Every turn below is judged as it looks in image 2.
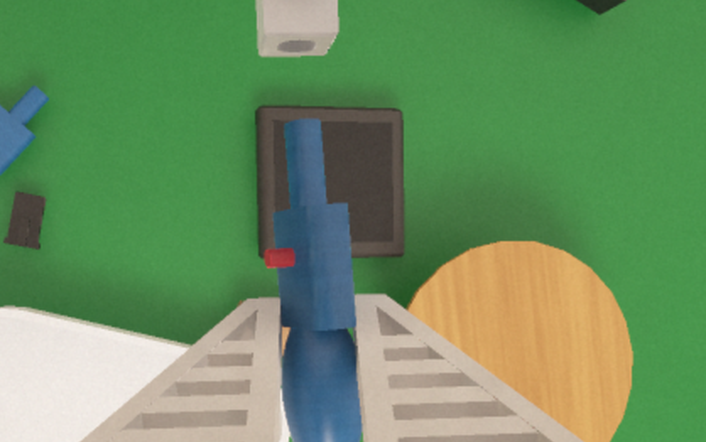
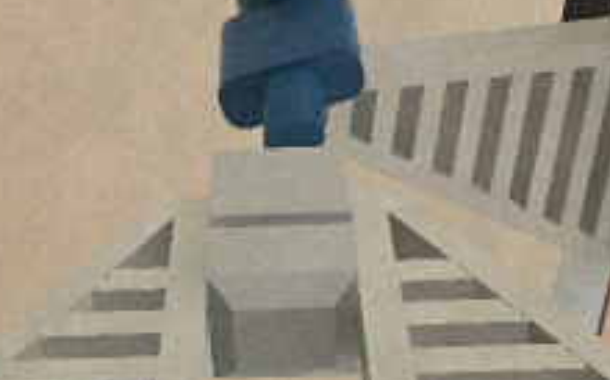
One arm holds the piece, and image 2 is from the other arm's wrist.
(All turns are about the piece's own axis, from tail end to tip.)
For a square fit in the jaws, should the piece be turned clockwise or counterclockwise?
clockwise
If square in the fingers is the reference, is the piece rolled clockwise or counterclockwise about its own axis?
counterclockwise
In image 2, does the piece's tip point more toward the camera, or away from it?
toward
